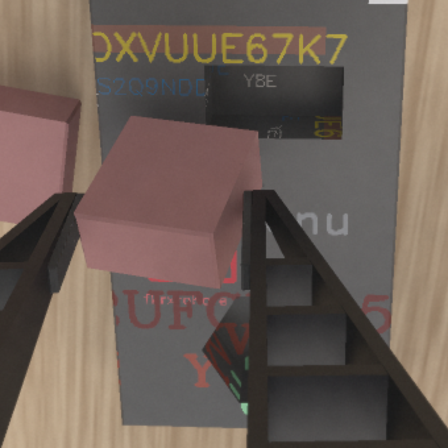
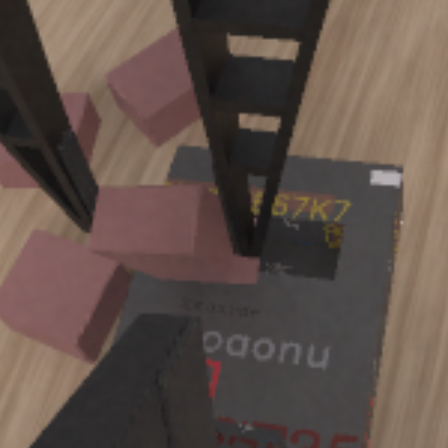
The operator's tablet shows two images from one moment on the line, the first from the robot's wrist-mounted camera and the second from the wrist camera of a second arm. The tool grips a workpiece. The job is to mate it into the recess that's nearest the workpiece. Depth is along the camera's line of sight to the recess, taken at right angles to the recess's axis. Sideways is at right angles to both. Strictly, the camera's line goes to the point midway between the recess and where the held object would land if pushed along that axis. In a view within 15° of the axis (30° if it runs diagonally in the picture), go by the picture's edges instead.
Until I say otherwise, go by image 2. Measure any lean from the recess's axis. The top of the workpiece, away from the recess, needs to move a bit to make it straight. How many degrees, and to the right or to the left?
20° to the right

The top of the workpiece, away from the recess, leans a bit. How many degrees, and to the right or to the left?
20° to the left

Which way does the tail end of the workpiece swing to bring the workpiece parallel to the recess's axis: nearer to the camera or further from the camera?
further

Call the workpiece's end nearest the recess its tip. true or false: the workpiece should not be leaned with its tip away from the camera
true
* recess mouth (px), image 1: (273, 102)
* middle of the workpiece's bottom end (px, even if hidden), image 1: (198, 149)
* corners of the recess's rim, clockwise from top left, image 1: (204, 64), (344, 66), (342, 139), (206, 137)
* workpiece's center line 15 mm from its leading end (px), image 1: (170, 205)
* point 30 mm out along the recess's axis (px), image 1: (265, 171)
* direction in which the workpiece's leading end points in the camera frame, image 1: [0.26, -0.65, 0.72]
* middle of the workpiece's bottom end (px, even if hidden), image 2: (212, 253)
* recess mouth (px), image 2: (283, 245)
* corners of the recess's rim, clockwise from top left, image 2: (236, 212), (345, 224), (334, 280), (221, 266)
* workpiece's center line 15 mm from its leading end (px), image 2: (174, 234)
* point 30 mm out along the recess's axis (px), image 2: (260, 163)
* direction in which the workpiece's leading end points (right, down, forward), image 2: [0.25, 0.32, 0.91]
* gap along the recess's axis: 5.6 mm
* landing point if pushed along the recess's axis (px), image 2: (217, 265)
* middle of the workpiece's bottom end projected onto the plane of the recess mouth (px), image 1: (201, 137)
